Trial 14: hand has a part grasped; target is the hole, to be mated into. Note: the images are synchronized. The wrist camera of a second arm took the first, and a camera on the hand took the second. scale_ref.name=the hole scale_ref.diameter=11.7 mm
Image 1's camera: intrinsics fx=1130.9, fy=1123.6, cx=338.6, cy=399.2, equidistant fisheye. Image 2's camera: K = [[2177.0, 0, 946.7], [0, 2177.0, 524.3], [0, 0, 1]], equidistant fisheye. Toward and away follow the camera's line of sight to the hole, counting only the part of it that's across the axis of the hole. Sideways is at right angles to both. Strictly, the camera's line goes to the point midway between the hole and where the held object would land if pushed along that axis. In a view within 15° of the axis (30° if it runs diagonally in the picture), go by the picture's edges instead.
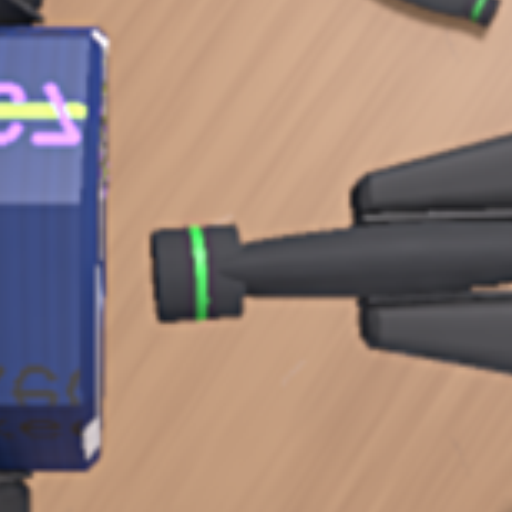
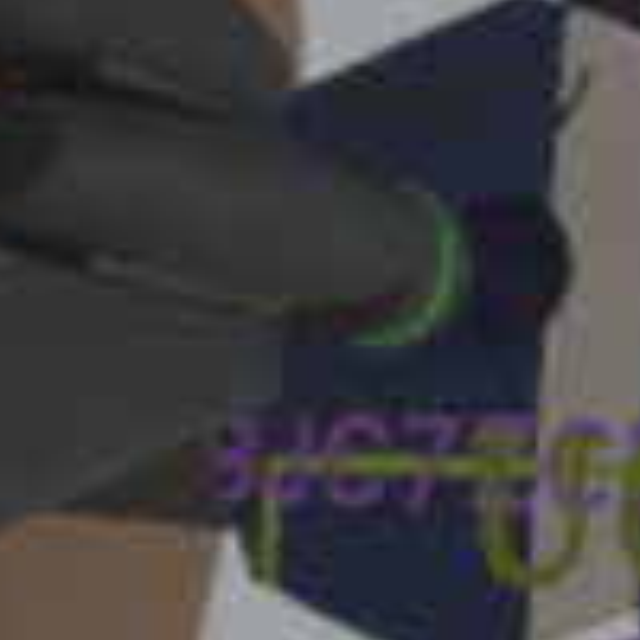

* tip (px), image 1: (154, 276)
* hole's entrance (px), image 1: (101, 280)
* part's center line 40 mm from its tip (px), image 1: (481, 255)
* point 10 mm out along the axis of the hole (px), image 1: (190, 280)
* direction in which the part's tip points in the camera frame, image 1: [-0.97, 0.09, -0.21]
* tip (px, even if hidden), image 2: (399, 267)
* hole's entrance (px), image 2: (493, 270)
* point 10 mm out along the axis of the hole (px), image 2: (447, 241)
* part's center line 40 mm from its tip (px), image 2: (105, 189)
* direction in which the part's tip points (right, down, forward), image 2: [0.14, -0.01, 0.99]
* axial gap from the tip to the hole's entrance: 6 mm
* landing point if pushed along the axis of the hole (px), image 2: (429, 283)
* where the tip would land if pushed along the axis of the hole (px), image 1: (102, 276)
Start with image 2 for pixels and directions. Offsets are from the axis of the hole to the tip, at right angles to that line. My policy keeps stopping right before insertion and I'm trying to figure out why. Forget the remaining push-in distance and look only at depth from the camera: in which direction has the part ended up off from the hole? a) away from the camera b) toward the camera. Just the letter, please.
a
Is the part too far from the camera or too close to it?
Too far from the camera, by 4 mm.
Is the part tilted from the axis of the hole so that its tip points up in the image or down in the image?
up
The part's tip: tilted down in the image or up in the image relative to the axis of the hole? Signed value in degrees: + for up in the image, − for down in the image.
5
